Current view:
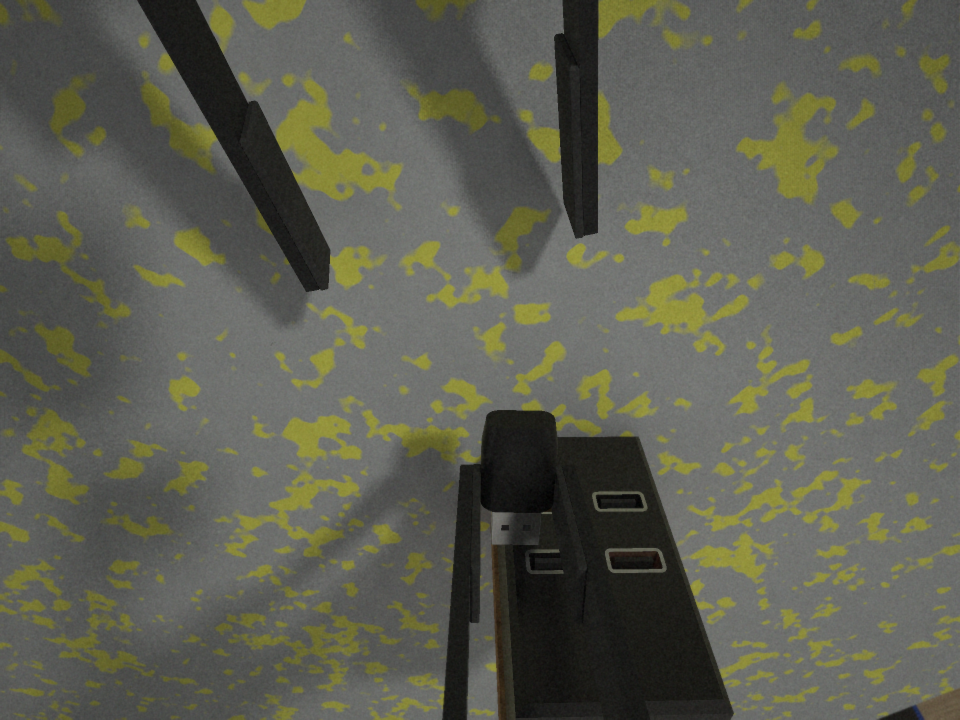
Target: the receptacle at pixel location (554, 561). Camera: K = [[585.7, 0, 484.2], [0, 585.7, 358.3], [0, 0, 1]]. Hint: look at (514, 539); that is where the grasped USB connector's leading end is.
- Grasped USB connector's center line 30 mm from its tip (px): (519, 439)
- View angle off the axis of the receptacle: 36°
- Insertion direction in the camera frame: [-0.01, 0.81, 0.59]
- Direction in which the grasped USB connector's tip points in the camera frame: [-0.02, 0.90, 0.44]
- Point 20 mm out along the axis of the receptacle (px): (562, 508)
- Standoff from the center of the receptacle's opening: 3 mm
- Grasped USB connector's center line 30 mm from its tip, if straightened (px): (520, 454)
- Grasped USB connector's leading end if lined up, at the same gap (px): (555, 555)
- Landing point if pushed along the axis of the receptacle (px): (514, 545)
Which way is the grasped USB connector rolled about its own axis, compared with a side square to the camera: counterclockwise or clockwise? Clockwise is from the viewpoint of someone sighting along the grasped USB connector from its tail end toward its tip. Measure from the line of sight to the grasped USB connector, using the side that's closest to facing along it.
Counterclockwise
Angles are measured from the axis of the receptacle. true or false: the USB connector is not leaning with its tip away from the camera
true
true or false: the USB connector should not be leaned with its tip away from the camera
false
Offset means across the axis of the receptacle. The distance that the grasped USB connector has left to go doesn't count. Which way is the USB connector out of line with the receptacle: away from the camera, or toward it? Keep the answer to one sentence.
It is out of line away from the camera.
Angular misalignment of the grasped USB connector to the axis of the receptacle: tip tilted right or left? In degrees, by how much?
Right, 1°
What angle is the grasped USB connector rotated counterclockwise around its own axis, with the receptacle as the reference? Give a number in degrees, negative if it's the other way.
-1
